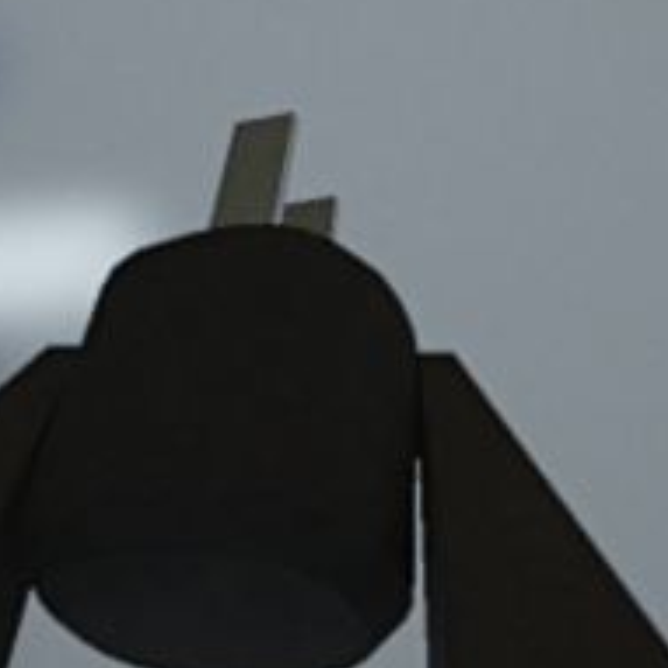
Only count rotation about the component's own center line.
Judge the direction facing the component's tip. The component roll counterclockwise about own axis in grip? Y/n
No

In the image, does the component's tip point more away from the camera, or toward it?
Away

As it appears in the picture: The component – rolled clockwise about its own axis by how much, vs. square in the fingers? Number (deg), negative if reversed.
-19

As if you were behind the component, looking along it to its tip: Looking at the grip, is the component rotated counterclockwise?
Yes
